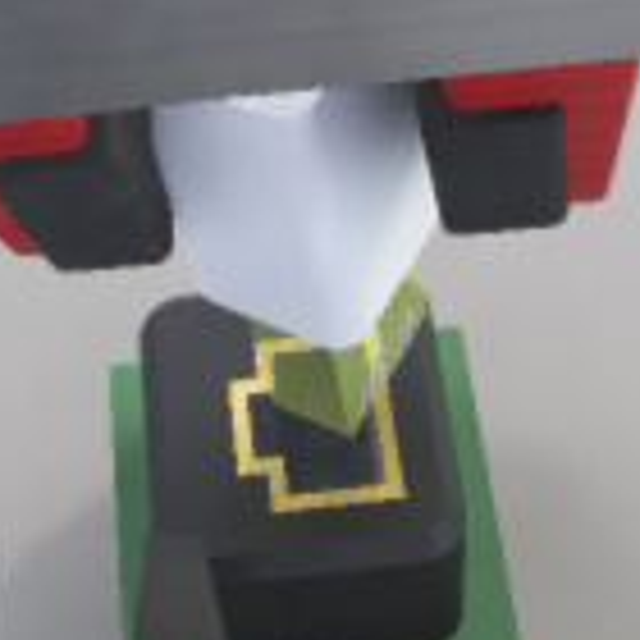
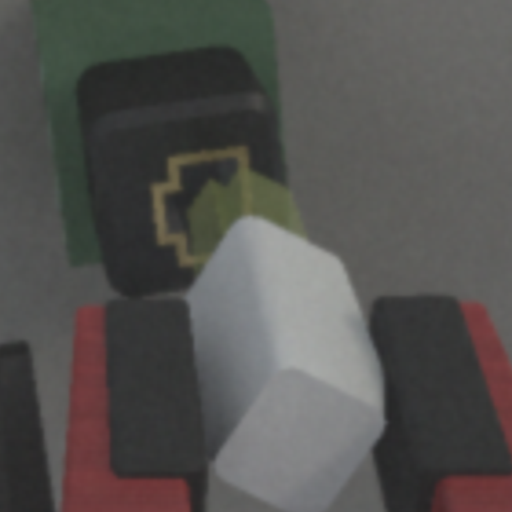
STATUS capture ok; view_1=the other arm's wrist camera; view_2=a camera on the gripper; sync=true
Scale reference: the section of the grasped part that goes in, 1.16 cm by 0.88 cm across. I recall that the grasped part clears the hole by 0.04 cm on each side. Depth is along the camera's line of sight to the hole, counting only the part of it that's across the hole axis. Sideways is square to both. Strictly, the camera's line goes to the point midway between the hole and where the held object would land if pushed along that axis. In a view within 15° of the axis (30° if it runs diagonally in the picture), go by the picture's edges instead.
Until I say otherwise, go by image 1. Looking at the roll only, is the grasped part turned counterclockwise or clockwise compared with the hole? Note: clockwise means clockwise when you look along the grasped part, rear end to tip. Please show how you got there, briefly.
Across its tip, its midline runs from [299, 337] to [404, 380]
Matched to the hole, that would run from [292, 368] to [410, 349]
So it's rolled about 36° clockwise
=> clockwise

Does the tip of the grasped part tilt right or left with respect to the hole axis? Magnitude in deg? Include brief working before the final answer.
Tip at [351, 359]
30 mm back along its center line: [291, 104]
If it were straight, that would be at [338, 98]
The difference has a component of 46.9 px left
At about 16.06 px/mm, that's 46.9 / 16.06 = 2.9 mm
Its rear end leans asin(2.9 / 30) = 6° that way, so its tip points right
=> right, 6°

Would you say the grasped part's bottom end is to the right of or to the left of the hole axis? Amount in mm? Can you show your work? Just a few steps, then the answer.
Tip at [351, 359], hole at [327, 417]
Gap along the axis ≈ 5.4 mm
Pushed straight in, it lands at [353, 397]
Its miss has a component of 27.0 px right
Scale that way ≈ 13.35 px/mm
Offset = 27.0 / 13.35 = 2.0 mm
=> right, 2.0 mm

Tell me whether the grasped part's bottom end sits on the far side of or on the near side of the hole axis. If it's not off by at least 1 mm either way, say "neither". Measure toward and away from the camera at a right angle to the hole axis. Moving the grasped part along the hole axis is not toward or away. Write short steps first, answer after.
Image 1: tip at [351, 359], hole at [327, 417]
Image 2: tip at [239, 216], hole at [212, 206]
Let g be the gap along the axis, d the offset away from image 1's camera, and s the offset to the right in image 1
s ≈ 2.0 mm
In image 1 it looks 4.1 mm out along the axis: 0.51 g + 0.86 d - 0.01 s = 4.1
In image 2 it looks 2.1 mm out along the axis: 0.52 g - 0.81 d + 0.28 s = 2.1
Solving: g = 5.4 mm, d = 1.6 mm
=> far side
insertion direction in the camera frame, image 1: [0.06, 0.66, 0.75]
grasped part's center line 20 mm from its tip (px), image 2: [266, 319]
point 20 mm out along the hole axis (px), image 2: [253, 302]
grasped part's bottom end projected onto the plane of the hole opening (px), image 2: [229, 193]
